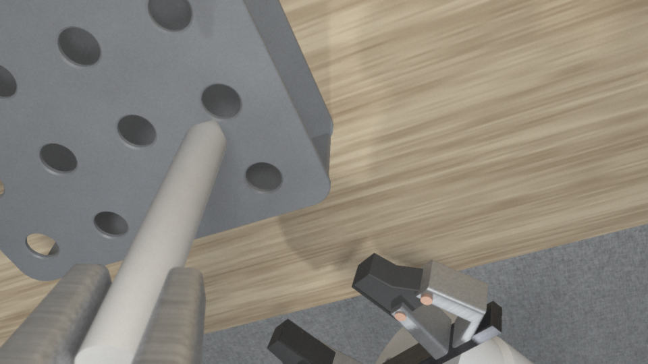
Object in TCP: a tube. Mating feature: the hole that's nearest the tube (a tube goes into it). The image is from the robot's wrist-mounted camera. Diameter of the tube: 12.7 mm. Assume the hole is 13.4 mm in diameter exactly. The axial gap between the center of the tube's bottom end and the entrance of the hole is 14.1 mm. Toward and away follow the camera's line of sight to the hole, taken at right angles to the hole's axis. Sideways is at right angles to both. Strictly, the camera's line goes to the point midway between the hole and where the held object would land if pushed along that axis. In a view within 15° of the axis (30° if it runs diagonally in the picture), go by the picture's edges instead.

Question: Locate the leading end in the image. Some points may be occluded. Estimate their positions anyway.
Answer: [213, 124]

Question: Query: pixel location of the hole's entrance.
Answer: [220, 102]

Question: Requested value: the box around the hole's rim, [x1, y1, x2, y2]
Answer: [200, 85, 240, 120]

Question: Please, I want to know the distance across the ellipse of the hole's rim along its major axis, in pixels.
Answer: 41

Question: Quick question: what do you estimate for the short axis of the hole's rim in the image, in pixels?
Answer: 34

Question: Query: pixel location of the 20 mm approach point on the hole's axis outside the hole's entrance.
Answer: [208, 134]

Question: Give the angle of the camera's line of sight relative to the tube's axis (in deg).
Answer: 31

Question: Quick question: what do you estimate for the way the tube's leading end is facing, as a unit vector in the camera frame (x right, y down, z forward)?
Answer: [0.03, -0.55, 0.84]

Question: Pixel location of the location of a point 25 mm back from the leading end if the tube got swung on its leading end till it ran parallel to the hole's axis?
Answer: [195, 169]

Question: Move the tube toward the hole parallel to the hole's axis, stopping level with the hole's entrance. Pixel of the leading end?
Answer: [221, 102]

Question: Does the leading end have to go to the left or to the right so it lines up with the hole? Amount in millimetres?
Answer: 0.2 mm left

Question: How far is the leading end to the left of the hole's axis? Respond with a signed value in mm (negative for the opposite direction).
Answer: -0.2

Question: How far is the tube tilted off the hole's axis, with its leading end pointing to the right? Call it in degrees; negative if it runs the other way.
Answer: 1

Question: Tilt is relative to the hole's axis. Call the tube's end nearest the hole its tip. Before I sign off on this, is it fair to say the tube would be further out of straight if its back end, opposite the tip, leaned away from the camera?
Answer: No

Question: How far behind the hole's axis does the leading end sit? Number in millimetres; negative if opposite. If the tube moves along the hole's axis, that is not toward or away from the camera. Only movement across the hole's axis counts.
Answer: -0.2
